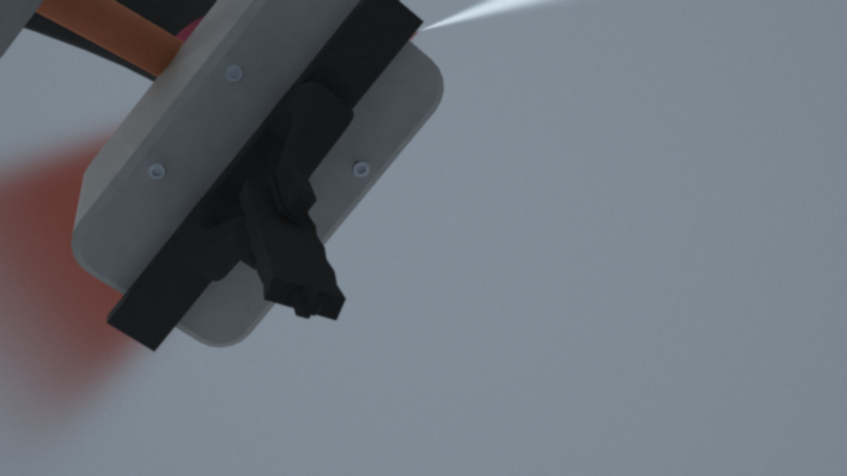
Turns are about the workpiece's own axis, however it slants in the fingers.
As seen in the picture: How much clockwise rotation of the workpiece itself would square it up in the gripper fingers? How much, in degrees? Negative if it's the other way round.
17
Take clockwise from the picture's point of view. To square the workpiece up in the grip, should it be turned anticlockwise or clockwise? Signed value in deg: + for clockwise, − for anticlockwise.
17
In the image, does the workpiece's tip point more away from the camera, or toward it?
Toward
